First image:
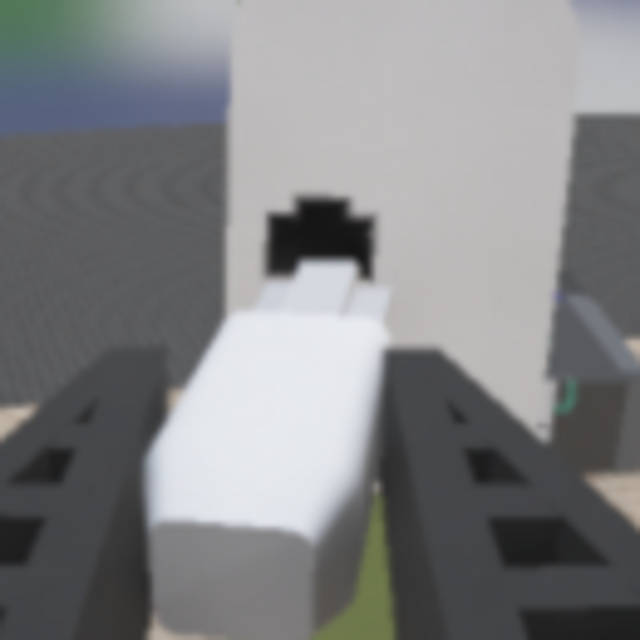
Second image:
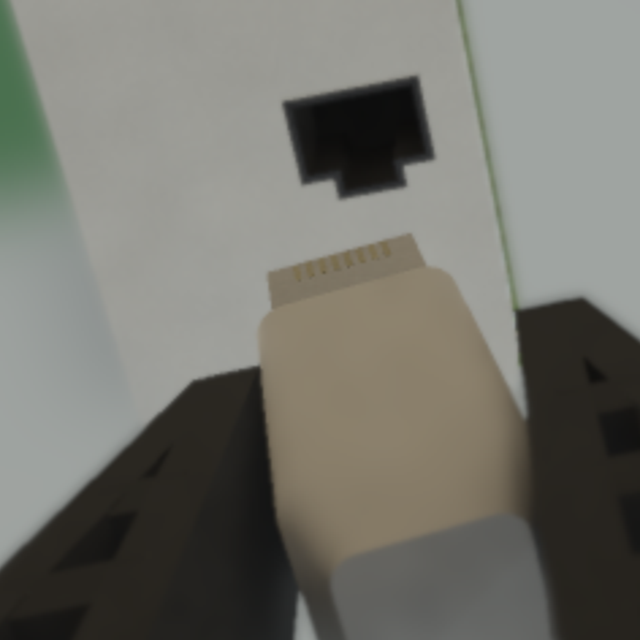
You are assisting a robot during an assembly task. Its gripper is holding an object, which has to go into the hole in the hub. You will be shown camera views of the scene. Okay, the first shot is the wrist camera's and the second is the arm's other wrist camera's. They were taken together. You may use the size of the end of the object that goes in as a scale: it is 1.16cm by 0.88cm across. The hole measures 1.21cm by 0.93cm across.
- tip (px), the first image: (329, 317)
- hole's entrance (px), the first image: (320, 246)
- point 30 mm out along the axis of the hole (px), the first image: (326, 340)
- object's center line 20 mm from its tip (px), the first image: (297, 404)
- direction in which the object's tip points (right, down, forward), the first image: [0.15, -0.37, 0.92]
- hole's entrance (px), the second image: (359, 131)
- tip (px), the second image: (349, 290)
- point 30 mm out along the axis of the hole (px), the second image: (341, 228)
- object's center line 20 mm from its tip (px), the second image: (380, 392)
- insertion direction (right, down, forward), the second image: [0.00, -0.39, 0.92]
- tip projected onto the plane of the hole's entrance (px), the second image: (367, 168)
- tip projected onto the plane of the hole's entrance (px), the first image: (322, 216)

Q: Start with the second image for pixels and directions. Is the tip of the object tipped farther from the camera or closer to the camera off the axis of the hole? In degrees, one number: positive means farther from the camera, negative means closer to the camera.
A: 3

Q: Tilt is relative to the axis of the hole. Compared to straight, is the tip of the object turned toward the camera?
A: No

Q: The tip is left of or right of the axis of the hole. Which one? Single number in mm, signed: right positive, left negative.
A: 1.3

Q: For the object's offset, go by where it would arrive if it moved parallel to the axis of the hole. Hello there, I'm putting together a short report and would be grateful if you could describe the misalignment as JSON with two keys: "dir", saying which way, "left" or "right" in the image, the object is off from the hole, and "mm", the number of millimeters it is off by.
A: {"dir": "right", "mm": 1.3}

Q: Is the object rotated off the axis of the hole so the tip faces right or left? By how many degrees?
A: 8° left

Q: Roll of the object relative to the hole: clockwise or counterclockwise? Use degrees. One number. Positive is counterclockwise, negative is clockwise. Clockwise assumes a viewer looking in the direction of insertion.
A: 2

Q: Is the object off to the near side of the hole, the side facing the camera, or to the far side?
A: far

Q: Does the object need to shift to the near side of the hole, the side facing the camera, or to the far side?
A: near
